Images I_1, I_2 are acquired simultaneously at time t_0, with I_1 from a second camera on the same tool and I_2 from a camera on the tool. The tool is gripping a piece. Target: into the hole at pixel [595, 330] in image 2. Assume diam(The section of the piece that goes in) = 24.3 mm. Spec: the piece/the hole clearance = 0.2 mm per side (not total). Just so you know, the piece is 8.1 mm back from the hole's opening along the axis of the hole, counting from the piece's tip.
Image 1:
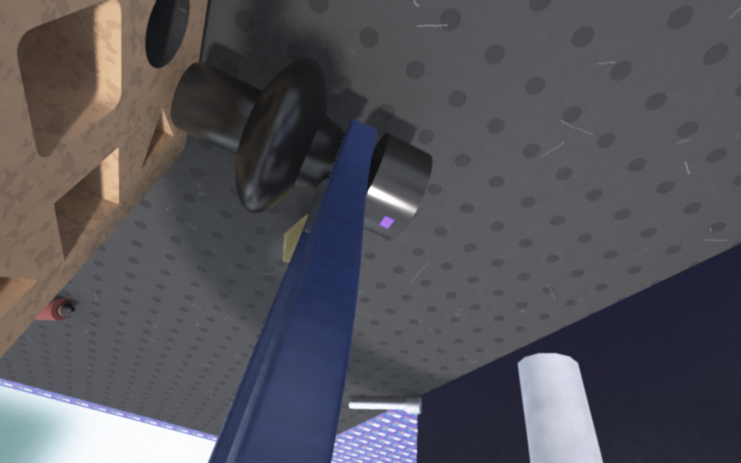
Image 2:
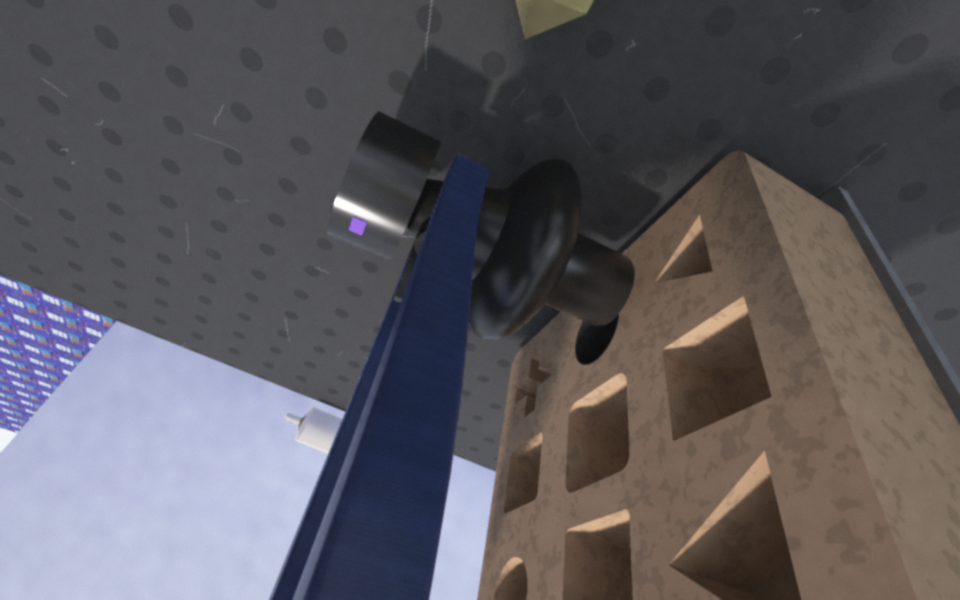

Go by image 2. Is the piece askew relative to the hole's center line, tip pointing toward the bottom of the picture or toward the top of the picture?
up
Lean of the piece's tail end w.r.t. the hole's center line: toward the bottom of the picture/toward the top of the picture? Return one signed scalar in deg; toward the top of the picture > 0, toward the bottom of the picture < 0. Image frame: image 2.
-1.7
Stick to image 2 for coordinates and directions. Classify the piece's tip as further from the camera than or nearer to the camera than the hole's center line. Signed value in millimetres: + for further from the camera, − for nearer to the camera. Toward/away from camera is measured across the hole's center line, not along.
-13
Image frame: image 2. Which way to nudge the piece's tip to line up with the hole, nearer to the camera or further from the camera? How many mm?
further, 13 mm
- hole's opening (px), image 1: [168, 27]
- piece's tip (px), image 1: [188, 94]
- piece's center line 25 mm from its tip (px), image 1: [259, 127]
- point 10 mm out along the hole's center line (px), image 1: [202, 44]
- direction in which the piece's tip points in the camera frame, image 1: [-0.89, -0.39, -0.23]
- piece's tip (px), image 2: [611, 291]
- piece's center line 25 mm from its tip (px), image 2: [543, 260]
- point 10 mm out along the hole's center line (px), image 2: [571, 319]
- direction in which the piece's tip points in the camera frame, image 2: [0.90, 0.38, 0.23]
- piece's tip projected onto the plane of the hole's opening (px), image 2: [632, 301]
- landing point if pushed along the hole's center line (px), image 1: [163, 83]
